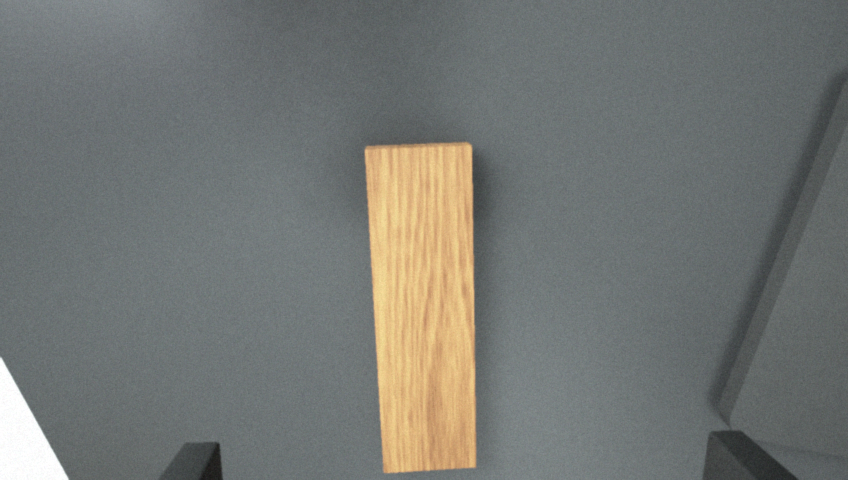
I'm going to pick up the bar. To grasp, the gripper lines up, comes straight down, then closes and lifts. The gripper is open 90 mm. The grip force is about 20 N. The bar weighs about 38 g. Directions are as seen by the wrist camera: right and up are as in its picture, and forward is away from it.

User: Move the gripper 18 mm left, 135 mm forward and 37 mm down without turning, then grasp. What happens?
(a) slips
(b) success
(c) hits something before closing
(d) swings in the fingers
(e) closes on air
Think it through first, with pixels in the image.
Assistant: Open fingertips: [289, 437] and [507, 432]
Their height above the table: 6 mm
Way in: clear.
The fingers overlap it by 7 mm from their tips.
Width at the pads: 38 mm
Once gripped, the pads press on it head-on.
Weight: about 38 g
Center of mass: [423, 314], 53 mm horizontally from the middle of where it's gripped
The pads can hold that.
Answer: b
